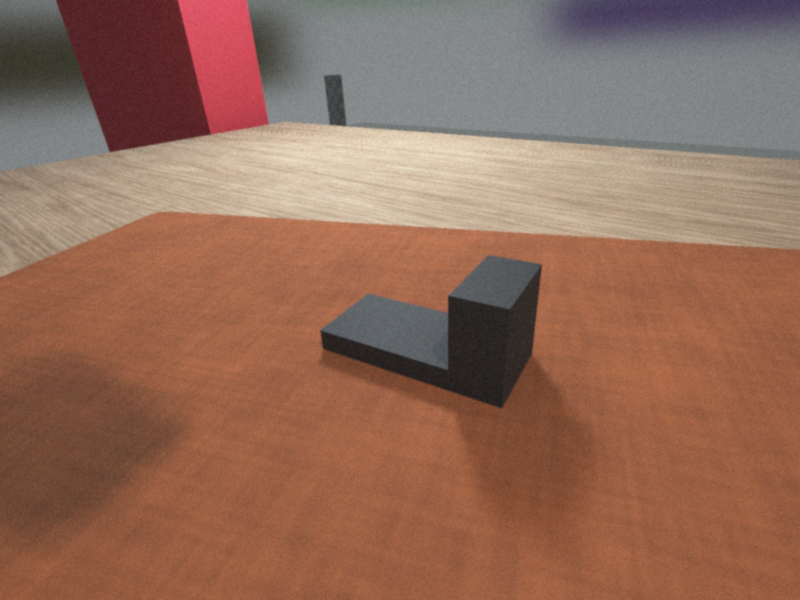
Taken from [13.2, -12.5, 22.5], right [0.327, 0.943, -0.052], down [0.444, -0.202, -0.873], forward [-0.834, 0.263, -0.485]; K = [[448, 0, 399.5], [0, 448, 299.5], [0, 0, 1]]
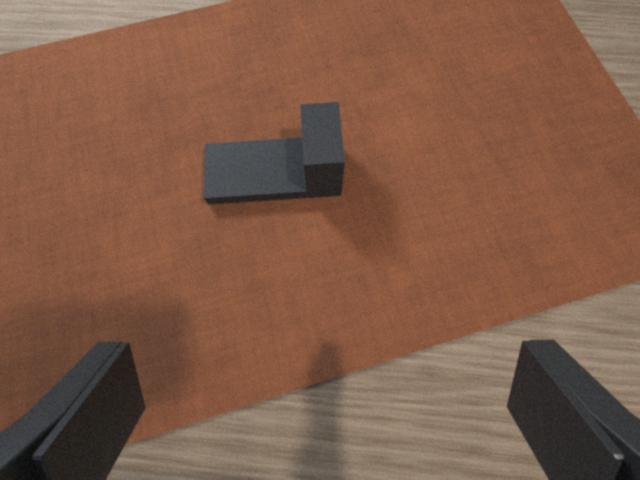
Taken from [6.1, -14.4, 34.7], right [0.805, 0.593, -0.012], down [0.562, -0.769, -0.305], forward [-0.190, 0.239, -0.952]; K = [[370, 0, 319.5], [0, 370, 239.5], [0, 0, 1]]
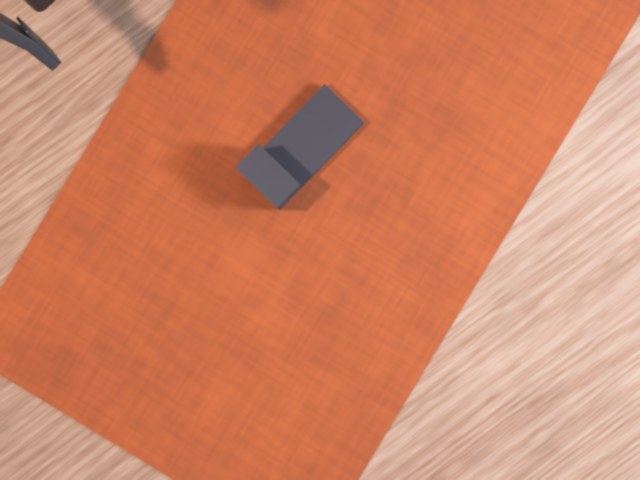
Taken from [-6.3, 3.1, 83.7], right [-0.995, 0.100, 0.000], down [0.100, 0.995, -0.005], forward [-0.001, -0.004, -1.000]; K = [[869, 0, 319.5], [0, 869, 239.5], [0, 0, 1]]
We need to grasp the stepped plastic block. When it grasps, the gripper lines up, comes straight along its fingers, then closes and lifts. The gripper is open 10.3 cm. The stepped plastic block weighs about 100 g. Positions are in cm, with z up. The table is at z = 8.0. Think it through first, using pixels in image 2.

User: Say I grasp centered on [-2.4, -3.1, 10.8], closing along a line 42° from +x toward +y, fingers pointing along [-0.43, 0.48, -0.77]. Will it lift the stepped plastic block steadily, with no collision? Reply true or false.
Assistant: Open fingertips: [252, 162] and [391, 148]
Their height above the table: 2.8 cm
Way in: clear.
The fingers overlap it by 3.2 cm from their tips.
Width at the pads: 2.7 cm
Once gripped, the pads press on it head-on.
Weight: about 100 g
Center of mass: [294, 160]
The pads can hold that.
Answer: true
